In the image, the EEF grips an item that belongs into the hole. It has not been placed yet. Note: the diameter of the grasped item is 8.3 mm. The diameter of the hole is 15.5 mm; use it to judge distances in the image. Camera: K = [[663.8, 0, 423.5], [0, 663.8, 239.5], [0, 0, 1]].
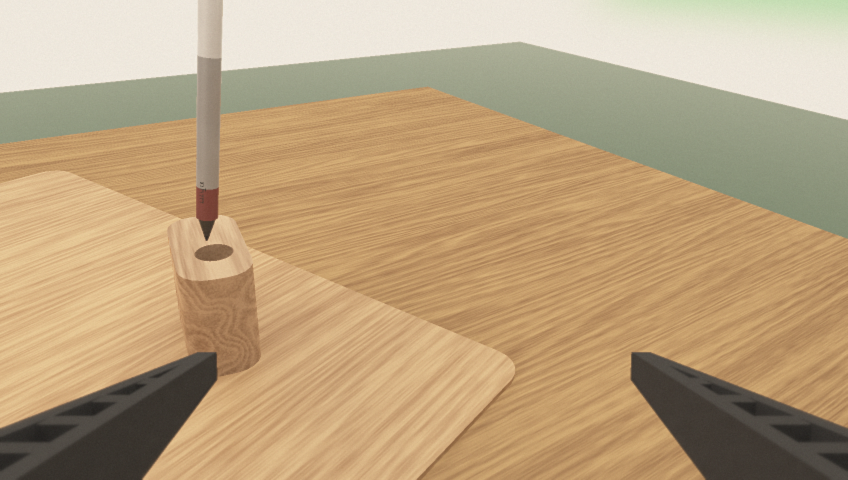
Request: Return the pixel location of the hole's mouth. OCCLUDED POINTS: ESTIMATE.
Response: [214, 252]

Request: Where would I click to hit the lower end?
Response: [206, 240]

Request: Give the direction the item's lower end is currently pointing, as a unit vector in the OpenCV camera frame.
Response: [-0.14, 0.91, 0.39]

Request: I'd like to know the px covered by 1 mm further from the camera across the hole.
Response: 1.1

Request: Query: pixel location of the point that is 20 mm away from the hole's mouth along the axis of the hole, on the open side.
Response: [208, 208]

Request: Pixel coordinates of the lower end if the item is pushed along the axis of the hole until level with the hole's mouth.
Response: [209, 263]

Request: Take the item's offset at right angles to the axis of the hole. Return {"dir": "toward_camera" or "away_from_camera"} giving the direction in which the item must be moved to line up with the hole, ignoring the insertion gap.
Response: {"dir": "away_from_camera"}

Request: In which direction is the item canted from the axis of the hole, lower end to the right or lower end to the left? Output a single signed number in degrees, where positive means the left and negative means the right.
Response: +7

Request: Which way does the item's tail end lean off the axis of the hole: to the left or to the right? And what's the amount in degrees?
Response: right, 7 deg

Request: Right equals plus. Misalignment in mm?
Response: -2.3 mm

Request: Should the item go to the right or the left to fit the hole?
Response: It should go to the right.

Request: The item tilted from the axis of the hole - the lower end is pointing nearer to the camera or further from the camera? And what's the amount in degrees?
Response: nearer, 1 deg

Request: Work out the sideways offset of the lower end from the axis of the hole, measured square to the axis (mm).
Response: 9.7 mm
